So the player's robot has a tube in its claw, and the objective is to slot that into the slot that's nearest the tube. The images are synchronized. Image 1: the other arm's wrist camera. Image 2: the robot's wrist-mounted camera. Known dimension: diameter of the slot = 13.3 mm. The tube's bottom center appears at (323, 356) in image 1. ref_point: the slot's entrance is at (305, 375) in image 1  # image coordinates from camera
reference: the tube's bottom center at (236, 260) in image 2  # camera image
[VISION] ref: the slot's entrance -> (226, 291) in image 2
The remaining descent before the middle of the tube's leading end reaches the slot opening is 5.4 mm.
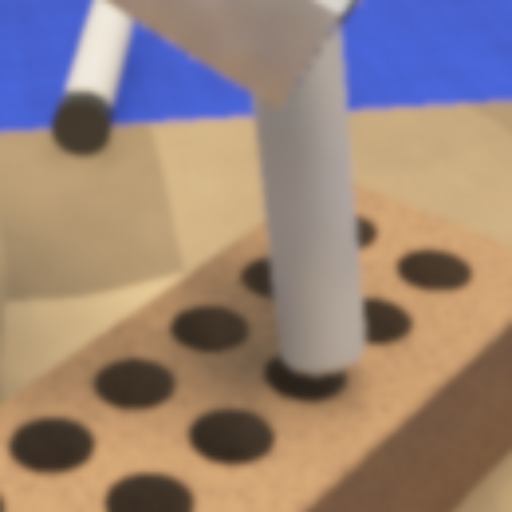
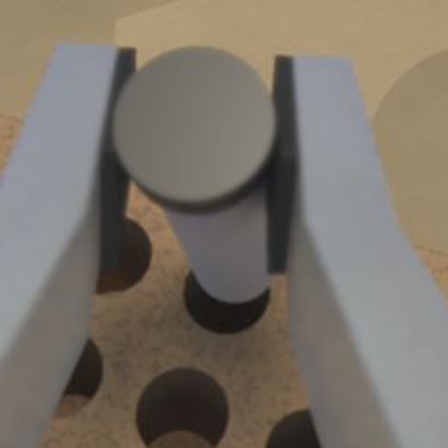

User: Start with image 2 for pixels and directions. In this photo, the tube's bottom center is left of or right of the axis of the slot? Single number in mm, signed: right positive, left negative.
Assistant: 0.9
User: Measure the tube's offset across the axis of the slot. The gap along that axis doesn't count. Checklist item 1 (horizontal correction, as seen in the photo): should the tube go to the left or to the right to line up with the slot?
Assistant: Left
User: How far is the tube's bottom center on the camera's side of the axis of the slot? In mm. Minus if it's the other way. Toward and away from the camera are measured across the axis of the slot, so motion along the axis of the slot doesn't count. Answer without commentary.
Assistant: -2.8
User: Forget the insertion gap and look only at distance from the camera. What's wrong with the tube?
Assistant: Too far from the camera.
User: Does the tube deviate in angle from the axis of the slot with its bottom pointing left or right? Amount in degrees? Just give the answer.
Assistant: right, 5 degrees
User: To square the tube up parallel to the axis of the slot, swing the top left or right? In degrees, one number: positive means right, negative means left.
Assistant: 5
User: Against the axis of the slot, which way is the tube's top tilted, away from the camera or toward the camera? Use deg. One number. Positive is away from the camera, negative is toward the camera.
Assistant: -14
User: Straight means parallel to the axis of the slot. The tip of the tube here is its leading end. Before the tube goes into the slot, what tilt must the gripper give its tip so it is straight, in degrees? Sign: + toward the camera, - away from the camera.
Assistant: +14°
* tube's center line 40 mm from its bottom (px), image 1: (298, 96)
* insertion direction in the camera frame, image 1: [0.02, 0.72, 0.69]
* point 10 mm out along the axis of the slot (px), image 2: (230, 264)
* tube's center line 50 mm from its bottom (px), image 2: (210, 174)
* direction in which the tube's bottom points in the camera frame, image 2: [-0.03, 0.41, 0.91]
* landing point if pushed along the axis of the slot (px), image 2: (234, 274)
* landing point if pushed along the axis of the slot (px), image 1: (319, 384)
